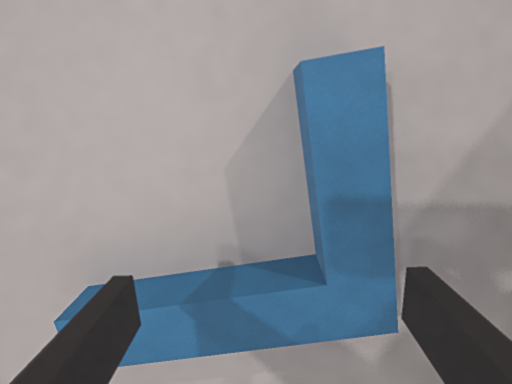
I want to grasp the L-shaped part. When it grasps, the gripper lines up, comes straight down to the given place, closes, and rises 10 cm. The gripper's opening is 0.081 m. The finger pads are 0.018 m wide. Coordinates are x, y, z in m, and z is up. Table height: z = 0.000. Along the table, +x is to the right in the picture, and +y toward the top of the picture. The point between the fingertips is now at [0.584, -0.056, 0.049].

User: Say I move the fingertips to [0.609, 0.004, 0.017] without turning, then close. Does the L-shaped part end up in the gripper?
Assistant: Yes
